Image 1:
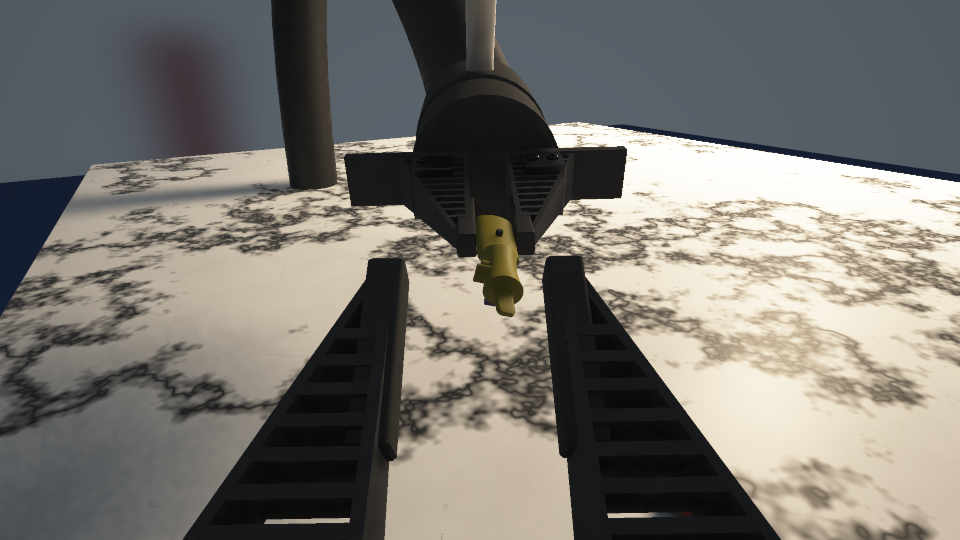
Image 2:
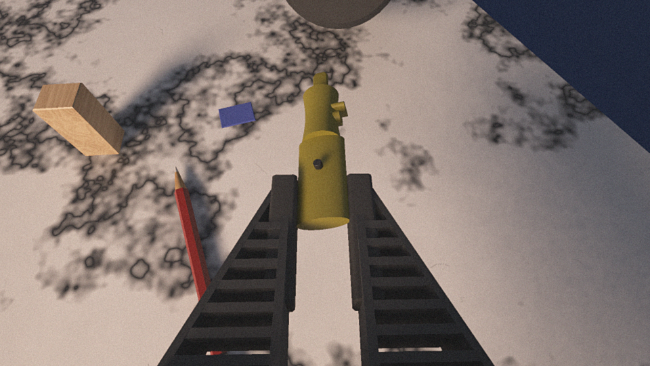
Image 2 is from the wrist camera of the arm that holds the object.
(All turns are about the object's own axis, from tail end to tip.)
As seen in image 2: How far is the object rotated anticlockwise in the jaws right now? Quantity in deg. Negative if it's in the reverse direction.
14.9
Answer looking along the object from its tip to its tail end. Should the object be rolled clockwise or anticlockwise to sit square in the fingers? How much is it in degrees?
anticlockwise, 14.9 deg
